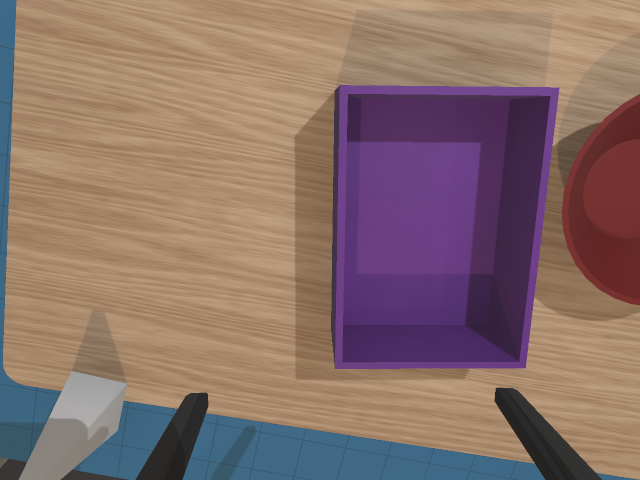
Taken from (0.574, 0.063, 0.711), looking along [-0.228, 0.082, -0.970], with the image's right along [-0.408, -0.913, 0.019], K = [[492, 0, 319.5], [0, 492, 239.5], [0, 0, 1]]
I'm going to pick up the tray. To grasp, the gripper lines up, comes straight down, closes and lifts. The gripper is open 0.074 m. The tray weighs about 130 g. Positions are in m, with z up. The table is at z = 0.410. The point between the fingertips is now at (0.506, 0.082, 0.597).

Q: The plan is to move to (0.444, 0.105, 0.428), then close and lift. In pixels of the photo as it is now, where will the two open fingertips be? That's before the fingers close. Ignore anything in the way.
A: (275, 343) and (393, 341)

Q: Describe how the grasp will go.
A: A finger hits the tray on the way in.

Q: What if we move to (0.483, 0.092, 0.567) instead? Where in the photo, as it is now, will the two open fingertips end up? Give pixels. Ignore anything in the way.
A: (232, 412) and (455, 409)

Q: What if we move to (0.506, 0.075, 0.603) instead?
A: (231, 400) and (531, 395)

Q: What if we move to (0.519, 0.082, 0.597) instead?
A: (184, 354) and (476, 350)

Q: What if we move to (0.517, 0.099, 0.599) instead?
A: (126, 388) and (419, 384)
